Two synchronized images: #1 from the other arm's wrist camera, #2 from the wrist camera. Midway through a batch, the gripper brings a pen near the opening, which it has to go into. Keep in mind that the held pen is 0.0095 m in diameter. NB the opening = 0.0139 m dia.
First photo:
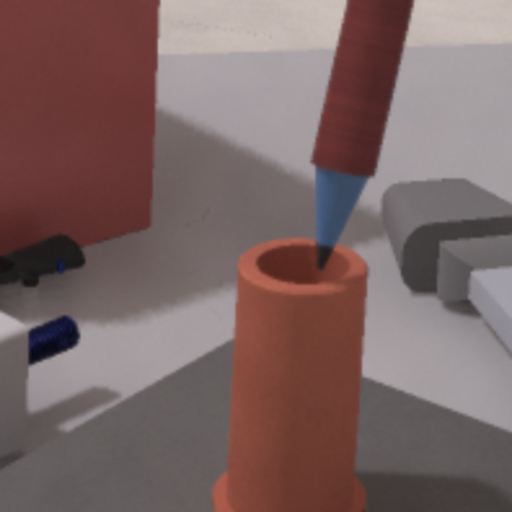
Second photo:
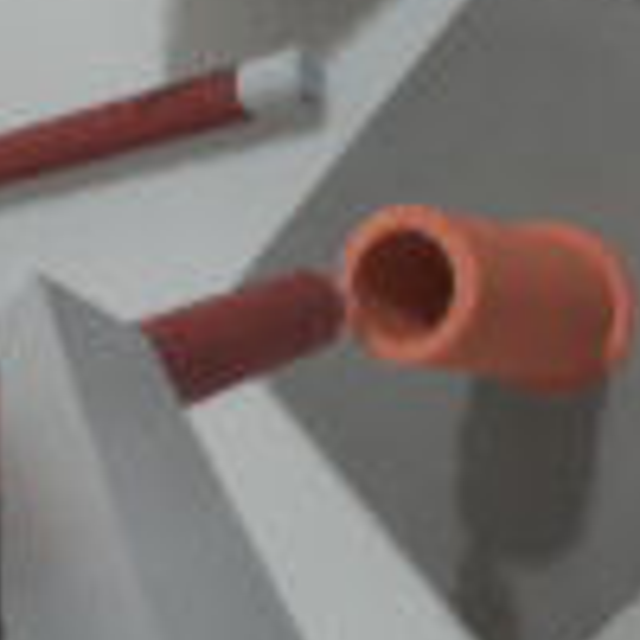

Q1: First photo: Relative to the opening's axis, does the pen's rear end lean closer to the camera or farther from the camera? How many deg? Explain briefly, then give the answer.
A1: If it were straight, the pen would be seen about 65° from end-on
It's seen about 80° from end-on
Its rear end leans 80 - 65 = 15° farther from the camera, so its leading end points closer to the camera
Answer: 15° farther
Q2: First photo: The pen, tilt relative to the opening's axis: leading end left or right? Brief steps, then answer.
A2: Leading end at (320, 269)
30 mm back along its center line: (366, 64)
If it were straight, that would be at (332, 70)
The difference has a component of 34.5 px right
At about 7.03 px/mm, that's 34.5 / 7.03 = 4.9 mm
Its rear end leans asin(4.9 / 30) = 9° that way, so its leading end points left
Answer: Left
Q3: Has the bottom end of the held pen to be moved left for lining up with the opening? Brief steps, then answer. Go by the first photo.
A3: Leading end at (320, 269), opening at (303, 264)
Gap along the axis ≈ 2.1 mm
Pushed straight in, it lands at (319, 282)
Its miss has a component of 16.9 px right
Scale that way ≈ 6.89 px/mm
Offset = 16.9 / 6.89 = 2.5 mm
Answer: Yes
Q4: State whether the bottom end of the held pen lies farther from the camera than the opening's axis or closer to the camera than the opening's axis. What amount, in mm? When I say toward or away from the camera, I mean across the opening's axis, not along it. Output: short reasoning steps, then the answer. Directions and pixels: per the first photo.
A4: The first photo: leading end at (320, 269), opening at (303, 264)
The second photo: leading end at (346, 295), opening at (402, 284)
Let g be the gap along the axis, d the offset away from the first photo's camera, and s the offset to the right in the first photo
s ≈ 2.5 mm
In the first photo it looks -0.6 mm out along the axis: 0.91 g + 0.41 d = -0.6
In the second photo it looks 6.4 mm out along the axis: 0.51 g - 0.86 d + 0.01 s = 6.4
Solving: g = 2.1 mm, d = -6.2 mm
Answer: 6.2 mm closer
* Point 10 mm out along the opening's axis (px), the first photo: (307, 200)
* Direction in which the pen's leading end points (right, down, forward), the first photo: [-0.22, 0.97, -0.04]
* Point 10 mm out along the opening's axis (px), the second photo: (358, 277)
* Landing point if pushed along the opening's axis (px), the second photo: (356, 296)
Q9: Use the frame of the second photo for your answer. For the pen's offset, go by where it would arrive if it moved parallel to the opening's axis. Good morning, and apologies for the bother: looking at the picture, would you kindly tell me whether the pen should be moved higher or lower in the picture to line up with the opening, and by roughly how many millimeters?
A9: Higher, by 2.3 mm
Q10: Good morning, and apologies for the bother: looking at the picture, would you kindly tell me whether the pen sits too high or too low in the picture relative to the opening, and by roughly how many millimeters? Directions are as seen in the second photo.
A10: Too low, by 2.3 mm
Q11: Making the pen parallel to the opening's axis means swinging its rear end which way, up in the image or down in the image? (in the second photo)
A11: Up
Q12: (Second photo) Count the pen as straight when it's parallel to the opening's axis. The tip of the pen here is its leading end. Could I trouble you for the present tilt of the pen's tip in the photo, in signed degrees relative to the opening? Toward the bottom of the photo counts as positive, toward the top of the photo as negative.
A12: -10°
